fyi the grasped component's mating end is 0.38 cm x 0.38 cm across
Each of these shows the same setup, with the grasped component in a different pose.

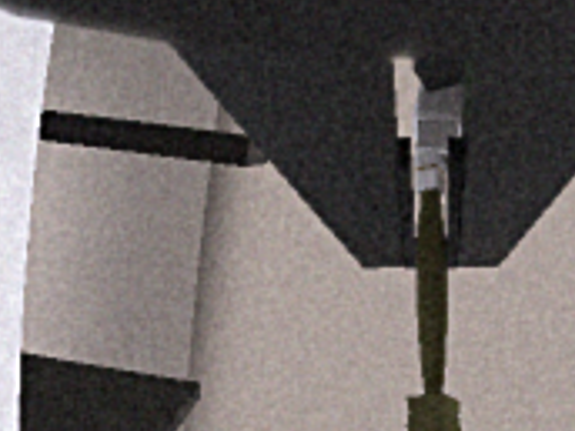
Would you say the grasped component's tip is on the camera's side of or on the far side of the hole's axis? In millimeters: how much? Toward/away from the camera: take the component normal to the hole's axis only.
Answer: 3 mm to the camera's side
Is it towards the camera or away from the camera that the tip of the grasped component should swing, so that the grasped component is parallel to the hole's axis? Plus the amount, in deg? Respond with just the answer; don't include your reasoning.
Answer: 4° away
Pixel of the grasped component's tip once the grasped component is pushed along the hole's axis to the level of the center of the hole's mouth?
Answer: (431, 148)

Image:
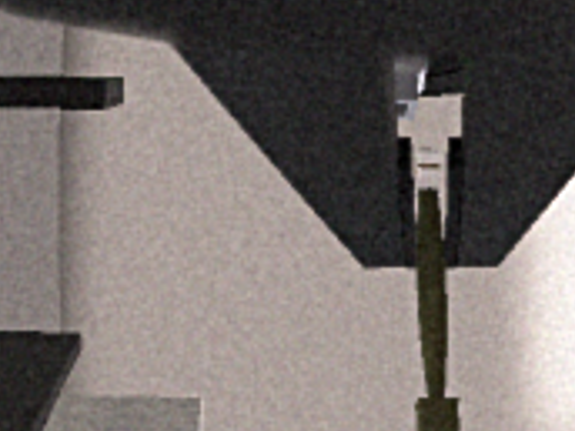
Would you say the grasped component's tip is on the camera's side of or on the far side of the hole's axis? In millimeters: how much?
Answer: 3 mm to the camera's side
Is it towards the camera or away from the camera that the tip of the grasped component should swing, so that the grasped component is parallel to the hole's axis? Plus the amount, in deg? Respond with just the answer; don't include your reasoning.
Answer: 3° away
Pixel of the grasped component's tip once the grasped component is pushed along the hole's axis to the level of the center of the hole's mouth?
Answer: (426, 103)

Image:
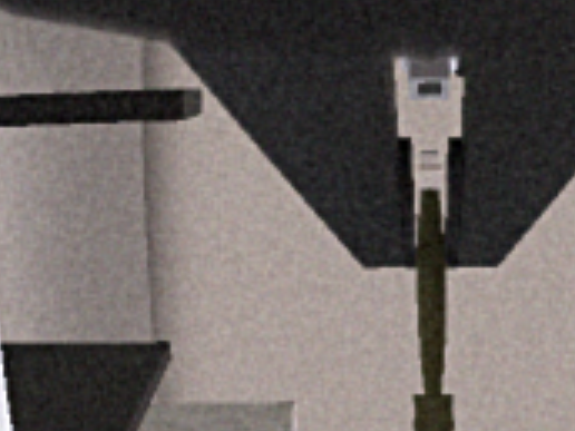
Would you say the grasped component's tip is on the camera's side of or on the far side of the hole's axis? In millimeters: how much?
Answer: 0 mm
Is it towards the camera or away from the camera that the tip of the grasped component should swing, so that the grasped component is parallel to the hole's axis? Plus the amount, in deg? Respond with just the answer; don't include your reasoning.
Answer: 0°
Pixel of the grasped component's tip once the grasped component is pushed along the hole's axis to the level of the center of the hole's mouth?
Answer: (429, 89)
